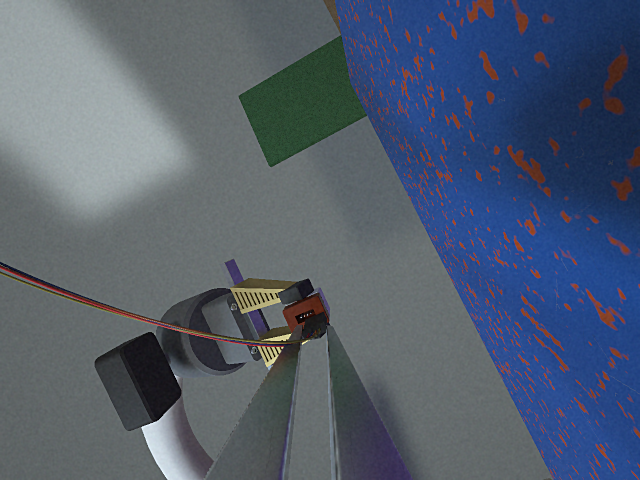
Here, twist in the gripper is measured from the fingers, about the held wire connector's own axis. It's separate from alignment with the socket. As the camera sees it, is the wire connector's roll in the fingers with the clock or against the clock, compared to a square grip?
against the clock

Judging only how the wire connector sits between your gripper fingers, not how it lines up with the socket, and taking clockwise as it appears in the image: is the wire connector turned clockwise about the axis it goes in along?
No

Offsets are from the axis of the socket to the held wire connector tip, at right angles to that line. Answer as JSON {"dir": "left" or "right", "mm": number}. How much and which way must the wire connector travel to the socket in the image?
{"dir": "left", "mm": 6}

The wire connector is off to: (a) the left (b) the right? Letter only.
b

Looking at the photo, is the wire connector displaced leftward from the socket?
No

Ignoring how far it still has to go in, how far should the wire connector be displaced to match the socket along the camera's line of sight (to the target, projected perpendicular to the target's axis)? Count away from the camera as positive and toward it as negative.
+2 mm

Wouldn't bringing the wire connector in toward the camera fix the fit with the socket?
No
